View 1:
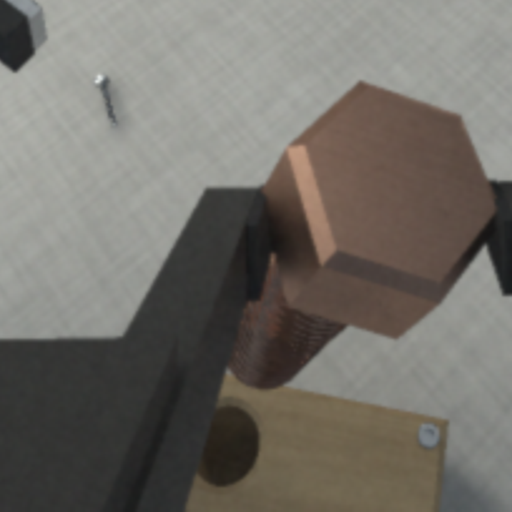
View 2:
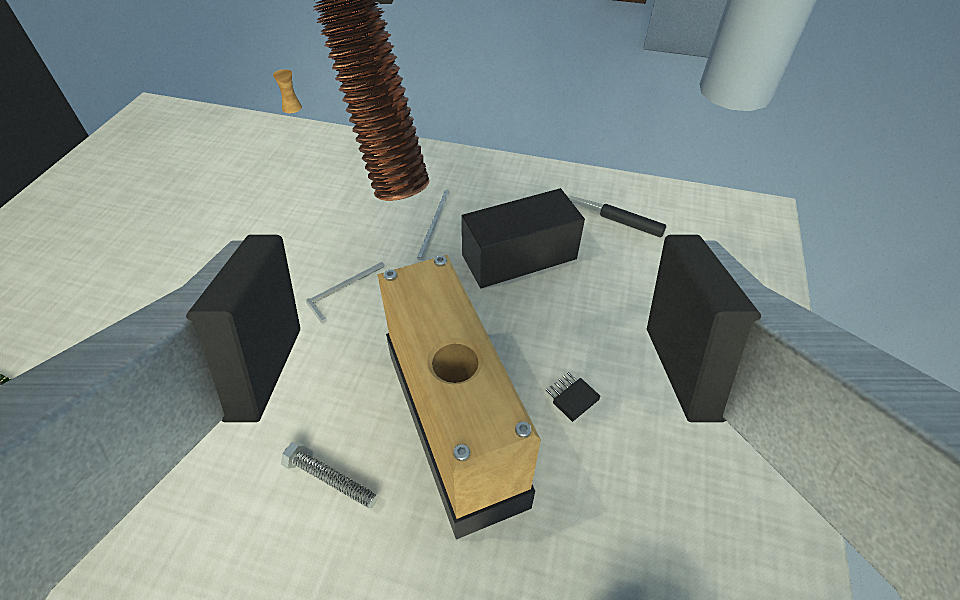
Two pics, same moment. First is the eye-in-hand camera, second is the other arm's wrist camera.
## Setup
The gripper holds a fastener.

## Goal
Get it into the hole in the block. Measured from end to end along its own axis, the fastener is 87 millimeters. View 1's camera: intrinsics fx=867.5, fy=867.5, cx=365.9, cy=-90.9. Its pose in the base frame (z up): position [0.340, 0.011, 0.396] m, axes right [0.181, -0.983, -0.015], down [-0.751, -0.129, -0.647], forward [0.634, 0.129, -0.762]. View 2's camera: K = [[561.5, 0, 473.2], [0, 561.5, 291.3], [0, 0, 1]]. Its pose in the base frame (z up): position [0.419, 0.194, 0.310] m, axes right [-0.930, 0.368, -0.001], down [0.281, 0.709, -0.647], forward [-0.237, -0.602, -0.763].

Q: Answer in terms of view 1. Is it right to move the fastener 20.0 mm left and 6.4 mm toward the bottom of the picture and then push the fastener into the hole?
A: Not yet. Swing the fastener's back end 20 degrees left, pivoting on its tip. Then make that move, and push it straight in.
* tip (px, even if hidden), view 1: (263, 342)
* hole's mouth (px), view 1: (224, 443)
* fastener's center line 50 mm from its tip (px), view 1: (330, 263)
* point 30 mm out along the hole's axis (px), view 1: (208, 423)
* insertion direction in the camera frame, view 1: [0.01, 0.65, 0.76]
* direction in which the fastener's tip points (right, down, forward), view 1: [-0.32, 0.64, 0.70]
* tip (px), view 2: (402, 188)
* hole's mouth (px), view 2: (455, 360)
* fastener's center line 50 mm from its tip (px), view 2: (355, 31)
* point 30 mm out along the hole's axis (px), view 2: (453, 318)
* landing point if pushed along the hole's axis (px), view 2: (420, 335)
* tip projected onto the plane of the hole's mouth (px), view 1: (293, 418)
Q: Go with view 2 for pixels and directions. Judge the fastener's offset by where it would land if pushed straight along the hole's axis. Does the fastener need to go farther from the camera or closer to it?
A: Closer to the camera, by 15.3 mm.
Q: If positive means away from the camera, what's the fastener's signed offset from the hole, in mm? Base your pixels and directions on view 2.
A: +15.3 mm
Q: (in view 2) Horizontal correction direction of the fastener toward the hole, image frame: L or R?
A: R
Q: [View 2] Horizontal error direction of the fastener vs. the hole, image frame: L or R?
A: L
